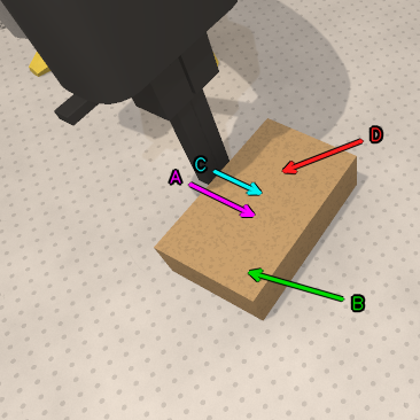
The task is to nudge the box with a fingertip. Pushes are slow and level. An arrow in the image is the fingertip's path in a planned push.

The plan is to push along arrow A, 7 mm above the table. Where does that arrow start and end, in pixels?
From (190, 184) to (252, 214)

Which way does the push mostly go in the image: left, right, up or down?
right

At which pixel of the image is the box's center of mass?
(265, 212)

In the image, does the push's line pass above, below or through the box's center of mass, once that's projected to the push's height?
Through it

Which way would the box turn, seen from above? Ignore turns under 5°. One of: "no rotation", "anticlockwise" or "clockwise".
no rotation
